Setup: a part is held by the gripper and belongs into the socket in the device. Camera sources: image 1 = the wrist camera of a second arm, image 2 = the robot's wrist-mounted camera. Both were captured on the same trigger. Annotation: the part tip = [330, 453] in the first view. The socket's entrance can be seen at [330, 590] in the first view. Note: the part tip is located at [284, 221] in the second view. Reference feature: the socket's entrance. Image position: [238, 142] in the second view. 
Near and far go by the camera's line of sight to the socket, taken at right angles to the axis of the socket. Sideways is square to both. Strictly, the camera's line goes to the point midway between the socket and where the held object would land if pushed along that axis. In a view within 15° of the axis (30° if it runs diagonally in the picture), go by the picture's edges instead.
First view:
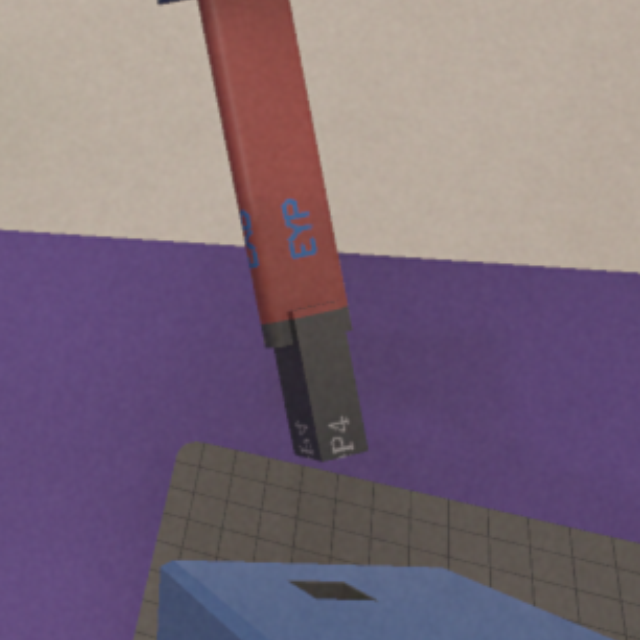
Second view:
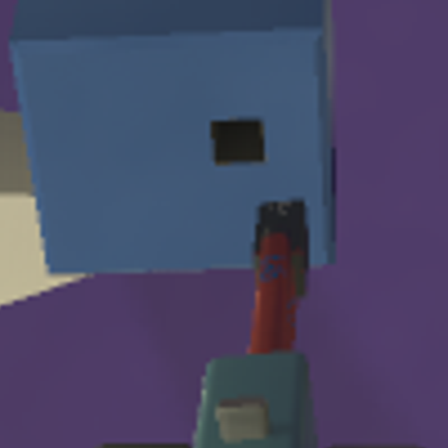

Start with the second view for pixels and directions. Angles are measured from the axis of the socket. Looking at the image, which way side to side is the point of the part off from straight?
Right
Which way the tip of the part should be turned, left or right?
It should be turned to the left.
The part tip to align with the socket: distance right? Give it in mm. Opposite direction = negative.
-4.9
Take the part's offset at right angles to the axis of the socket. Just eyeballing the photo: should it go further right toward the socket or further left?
It should go further left.
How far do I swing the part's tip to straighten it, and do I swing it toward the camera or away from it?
14.0°, toward the camera
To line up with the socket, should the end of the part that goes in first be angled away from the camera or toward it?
toward
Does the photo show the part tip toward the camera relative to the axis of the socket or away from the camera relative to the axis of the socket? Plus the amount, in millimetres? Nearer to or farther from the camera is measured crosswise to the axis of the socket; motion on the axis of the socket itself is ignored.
away, 1.5 mm
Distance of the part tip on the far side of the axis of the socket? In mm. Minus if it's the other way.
1.5
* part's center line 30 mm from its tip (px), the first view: [268, 133]
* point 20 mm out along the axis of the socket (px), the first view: [342, 361]
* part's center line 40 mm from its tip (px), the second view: [267, 402]
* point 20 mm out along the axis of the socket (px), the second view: [232, 260]
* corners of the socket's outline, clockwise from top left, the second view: [211, 121], [261, 119], [264, 162], [215, 164]
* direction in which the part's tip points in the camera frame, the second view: [0.04, -0.49, 0.87]
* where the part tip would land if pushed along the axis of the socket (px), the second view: [286, 156]
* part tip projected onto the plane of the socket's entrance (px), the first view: [324, 574]
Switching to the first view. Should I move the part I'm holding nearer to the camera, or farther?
I should move it nearer.
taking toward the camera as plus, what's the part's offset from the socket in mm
-5.1 mm
